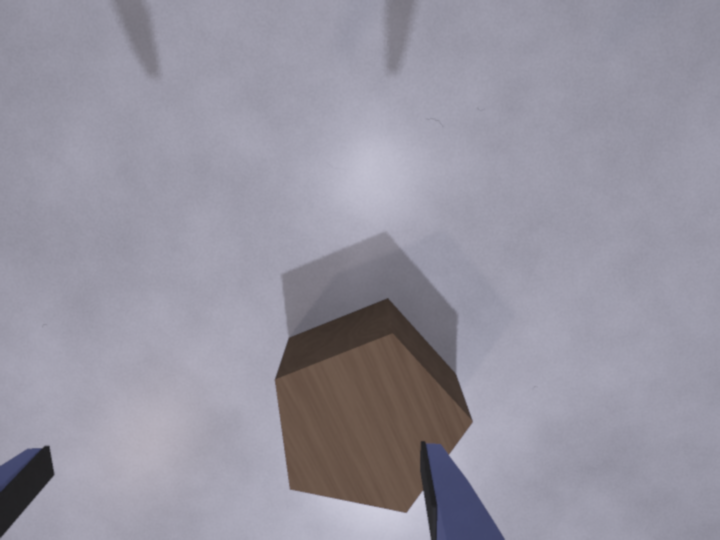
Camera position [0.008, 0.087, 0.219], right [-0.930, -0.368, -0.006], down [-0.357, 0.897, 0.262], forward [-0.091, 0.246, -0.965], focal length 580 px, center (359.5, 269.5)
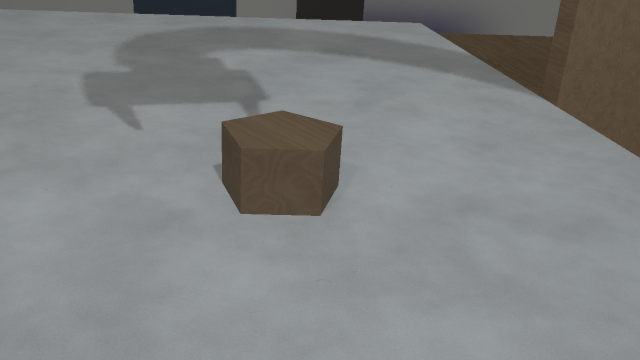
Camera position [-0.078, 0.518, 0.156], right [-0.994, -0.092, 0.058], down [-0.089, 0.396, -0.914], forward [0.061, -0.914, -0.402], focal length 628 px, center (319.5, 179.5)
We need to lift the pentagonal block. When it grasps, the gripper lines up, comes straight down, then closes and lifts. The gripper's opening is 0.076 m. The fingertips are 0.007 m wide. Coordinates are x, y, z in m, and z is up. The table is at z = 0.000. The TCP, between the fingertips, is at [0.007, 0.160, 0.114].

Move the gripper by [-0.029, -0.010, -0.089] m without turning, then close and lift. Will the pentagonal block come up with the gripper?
No

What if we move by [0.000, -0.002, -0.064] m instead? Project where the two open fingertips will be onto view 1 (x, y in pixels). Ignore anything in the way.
[160, 334] and [403, 331]

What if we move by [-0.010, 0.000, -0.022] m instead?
[140, 422] and [451, 419]
